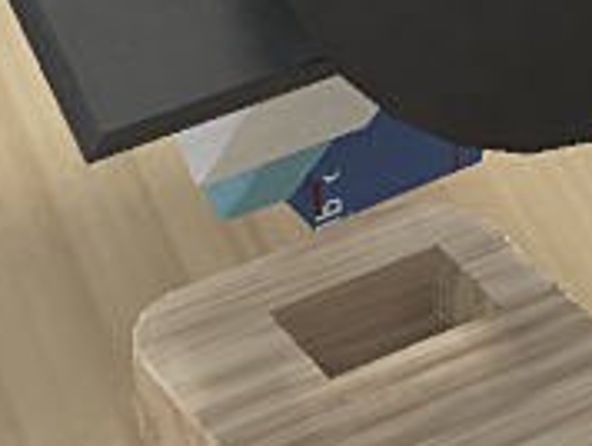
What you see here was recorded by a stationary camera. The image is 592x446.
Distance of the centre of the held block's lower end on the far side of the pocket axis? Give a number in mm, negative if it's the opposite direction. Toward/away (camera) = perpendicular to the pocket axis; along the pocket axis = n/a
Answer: 4
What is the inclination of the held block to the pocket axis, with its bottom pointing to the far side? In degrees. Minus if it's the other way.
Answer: 0
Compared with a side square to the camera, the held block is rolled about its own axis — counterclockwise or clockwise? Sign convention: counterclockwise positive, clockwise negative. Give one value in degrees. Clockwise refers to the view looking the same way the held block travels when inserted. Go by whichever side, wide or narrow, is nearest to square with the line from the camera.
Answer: 32
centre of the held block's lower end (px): [371, 172]
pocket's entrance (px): [385, 310]
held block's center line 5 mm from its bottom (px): [370, 137]
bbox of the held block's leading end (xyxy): [266, 116, 476, 230]
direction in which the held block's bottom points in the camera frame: [0.12, 0.72, 0.68]
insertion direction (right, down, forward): [0.07, 0.72, 0.69]
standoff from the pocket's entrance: 17 mm
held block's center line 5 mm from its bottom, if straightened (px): [373, 137]
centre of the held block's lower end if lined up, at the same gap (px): [392, 196]
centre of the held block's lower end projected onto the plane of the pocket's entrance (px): [364, 285]
